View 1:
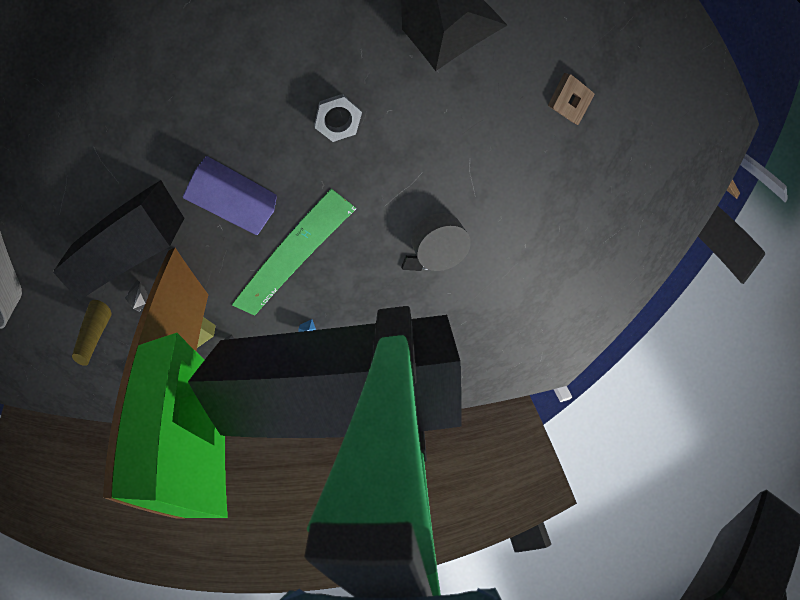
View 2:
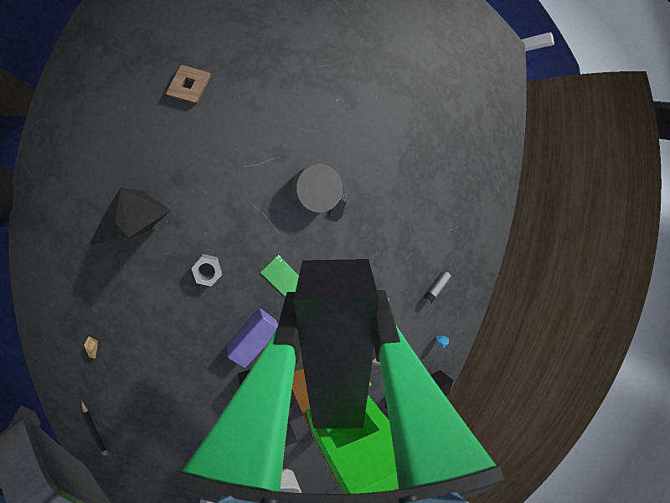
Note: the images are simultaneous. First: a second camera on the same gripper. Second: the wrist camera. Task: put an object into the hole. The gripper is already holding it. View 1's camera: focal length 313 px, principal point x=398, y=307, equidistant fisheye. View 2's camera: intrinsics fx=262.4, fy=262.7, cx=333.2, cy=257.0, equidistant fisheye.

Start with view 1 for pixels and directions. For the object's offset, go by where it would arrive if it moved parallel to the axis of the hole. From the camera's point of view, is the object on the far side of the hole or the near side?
The near side
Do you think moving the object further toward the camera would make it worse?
Yes
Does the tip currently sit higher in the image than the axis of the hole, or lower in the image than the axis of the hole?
Higher
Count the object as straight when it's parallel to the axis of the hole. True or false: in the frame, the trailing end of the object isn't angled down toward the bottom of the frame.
False
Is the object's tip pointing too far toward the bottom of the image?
No
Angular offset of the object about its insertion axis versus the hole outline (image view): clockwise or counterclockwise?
clockwise
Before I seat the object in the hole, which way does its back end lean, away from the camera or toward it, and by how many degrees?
Toward the camera, by 5.6 degrees.
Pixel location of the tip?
x=219, y=387
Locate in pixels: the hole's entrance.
x=196, y=404
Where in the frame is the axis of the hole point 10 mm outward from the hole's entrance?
x=210, y=401
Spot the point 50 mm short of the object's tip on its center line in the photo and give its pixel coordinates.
x=304, y=383
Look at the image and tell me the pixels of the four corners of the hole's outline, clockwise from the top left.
x=181, y=359, x=217, y=390, x=214, y=445, x=172, y=421
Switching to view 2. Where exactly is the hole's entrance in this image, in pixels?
x=348, y=423
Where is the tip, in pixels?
x=338, y=408
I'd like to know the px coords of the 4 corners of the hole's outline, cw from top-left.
x=319, y=416, x=358, y=402, x=379, y=430, x=337, y=448
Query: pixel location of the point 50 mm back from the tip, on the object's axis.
x=337, y=369
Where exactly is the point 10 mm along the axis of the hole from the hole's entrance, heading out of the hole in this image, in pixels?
x=348, y=416
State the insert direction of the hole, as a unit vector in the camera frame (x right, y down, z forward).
[0.10, 0.95, 0.29]
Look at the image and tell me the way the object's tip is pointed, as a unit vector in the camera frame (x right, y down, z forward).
[0.02, 0.89, 0.45]
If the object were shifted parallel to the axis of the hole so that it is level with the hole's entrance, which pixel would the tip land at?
x=340, y=423
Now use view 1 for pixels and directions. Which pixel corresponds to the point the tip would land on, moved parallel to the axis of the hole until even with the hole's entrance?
x=191, y=393
